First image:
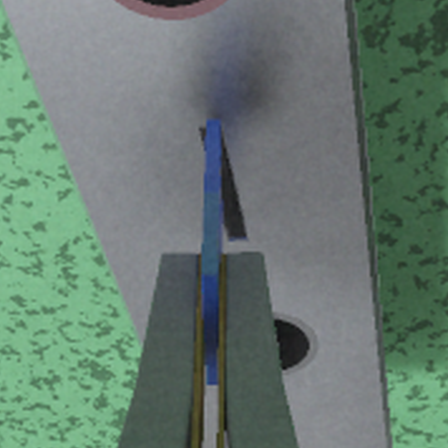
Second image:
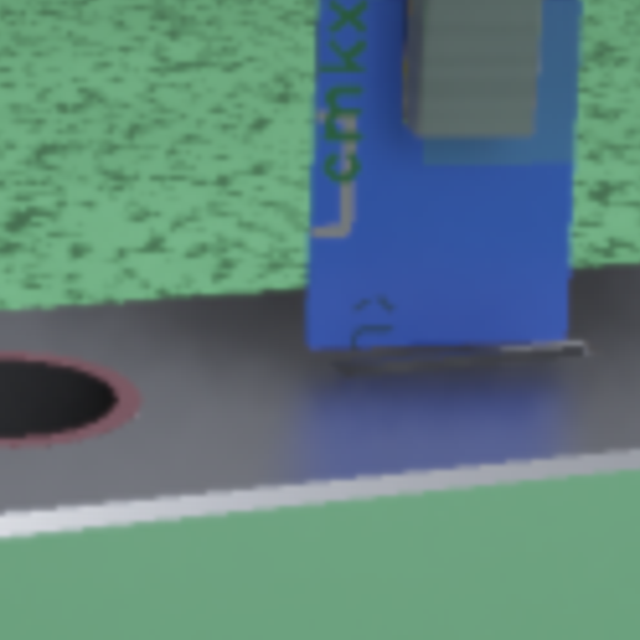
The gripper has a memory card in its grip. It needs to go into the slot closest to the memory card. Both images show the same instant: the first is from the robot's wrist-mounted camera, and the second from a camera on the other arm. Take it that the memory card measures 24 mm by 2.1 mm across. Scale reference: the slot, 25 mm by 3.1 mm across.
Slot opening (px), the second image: (468, 357)
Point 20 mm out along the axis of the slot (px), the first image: (218, 275)
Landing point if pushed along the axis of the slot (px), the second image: (434, 364)
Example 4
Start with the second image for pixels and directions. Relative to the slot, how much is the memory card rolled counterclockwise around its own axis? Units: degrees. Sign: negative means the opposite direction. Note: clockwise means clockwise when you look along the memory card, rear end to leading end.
-10
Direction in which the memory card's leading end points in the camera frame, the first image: [-0.02, -0.71, 0.71]
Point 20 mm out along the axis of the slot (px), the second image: (481, 147)
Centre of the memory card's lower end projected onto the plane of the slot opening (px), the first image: (215, 170)
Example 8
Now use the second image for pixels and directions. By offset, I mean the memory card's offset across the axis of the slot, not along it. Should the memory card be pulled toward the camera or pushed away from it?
pushed
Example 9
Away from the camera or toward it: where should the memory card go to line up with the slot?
Away from it
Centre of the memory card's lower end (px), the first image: (215, 178)
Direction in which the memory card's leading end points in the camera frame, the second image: [-0.04, 0.99, 0.13]
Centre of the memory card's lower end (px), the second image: (435, 342)
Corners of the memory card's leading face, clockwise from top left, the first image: (206, 119), (220, 119), (222, 231), (210, 231)
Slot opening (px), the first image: (225, 186)
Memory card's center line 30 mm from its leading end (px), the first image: (211, 322)
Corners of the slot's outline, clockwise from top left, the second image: (335, 362), (583, 341), (597, 352), (347, 374)
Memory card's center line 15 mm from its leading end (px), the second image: (442, 181)
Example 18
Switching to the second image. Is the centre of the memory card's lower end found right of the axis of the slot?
No
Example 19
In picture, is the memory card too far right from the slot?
No
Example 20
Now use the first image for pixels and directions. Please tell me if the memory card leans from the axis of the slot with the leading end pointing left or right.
Left
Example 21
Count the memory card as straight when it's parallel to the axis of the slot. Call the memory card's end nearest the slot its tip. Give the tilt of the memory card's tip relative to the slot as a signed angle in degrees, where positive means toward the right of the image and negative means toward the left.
-3°
